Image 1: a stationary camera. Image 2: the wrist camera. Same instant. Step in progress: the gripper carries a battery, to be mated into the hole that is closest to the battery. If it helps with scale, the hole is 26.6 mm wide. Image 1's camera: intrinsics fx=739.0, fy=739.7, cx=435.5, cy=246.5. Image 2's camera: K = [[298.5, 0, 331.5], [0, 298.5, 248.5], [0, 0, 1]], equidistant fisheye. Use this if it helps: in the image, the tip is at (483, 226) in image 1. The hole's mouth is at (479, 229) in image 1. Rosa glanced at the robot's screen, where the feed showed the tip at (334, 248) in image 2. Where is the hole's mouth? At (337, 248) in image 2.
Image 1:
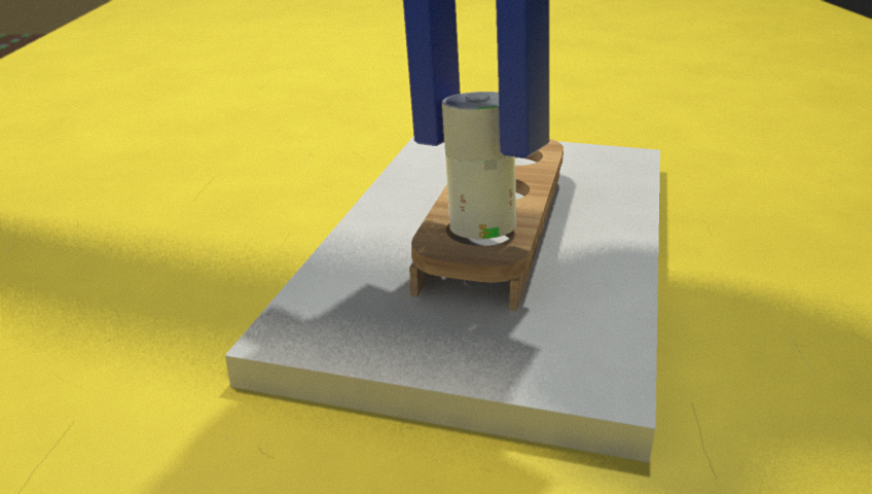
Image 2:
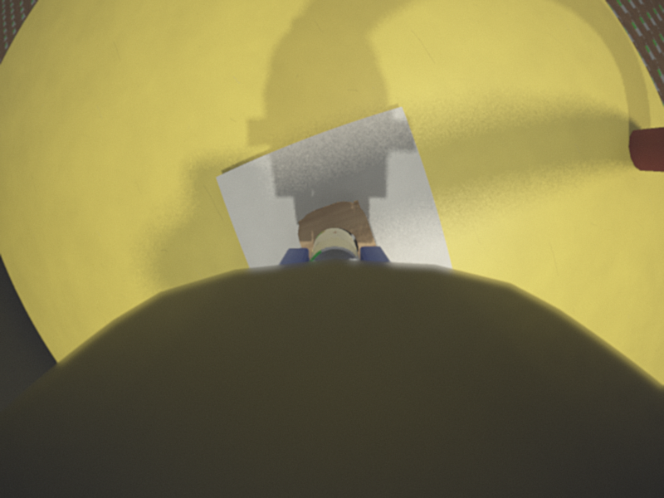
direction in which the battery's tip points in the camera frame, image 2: [0.00, -0.23, 0.97]
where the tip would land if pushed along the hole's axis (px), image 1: (482, 231)
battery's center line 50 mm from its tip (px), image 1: (477, 99)

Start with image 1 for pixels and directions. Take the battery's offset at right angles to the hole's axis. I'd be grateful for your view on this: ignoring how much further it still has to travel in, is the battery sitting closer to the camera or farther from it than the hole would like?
closer

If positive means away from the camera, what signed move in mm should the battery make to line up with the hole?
+1.6 mm
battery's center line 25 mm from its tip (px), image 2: (334, 259)
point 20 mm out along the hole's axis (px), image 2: (335, 256)
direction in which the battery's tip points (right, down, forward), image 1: [0.07, 0.91, 0.42]

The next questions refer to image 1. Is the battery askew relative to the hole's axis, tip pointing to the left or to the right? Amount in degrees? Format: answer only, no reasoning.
right, 4°

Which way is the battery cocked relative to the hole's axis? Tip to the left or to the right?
right
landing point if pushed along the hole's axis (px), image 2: (334, 247)

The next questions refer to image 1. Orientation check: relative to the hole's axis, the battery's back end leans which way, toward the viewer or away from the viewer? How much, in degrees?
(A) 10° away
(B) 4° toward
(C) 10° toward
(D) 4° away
D

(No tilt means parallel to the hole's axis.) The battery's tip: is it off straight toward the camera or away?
Toward, by 4°.
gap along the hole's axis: 2.5 mm
